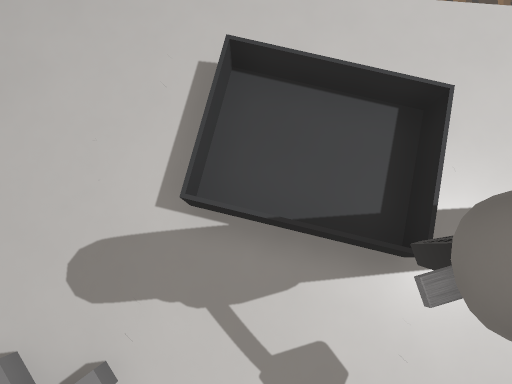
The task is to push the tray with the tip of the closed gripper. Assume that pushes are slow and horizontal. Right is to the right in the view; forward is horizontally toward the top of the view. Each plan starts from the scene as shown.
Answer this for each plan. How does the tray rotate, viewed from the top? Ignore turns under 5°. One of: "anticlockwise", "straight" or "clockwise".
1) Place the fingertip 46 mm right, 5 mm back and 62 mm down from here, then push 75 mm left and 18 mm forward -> clockwise
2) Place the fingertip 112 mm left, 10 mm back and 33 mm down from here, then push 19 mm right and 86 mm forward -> clockwise
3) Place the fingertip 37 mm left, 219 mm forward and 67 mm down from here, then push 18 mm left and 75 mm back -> straight
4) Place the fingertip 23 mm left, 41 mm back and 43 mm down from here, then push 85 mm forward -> anticlockwise
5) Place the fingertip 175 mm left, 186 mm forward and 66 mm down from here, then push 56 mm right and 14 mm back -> clockwise
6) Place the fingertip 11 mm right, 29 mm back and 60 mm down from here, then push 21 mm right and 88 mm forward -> anticlockwise
